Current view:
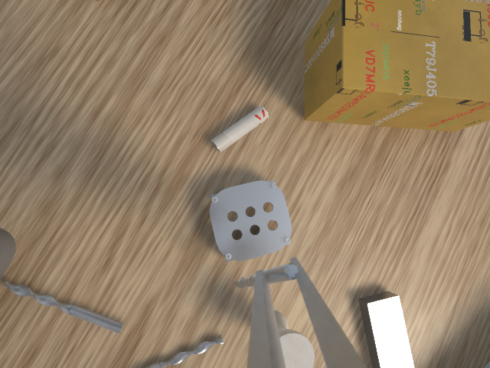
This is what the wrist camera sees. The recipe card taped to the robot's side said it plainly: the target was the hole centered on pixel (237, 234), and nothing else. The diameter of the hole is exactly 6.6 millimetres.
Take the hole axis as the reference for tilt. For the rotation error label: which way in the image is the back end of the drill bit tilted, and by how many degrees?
Right, 9°
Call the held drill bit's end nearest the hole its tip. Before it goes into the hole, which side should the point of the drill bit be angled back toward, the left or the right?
It should be angled back toward the right.
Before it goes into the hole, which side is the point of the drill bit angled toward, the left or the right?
It's angled toward the left.
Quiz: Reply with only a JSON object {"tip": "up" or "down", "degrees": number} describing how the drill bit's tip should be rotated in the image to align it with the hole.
{"tip": "up", "degrees": 15}
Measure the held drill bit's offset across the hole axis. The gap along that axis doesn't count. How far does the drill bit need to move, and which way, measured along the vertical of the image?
28 mm toward the top
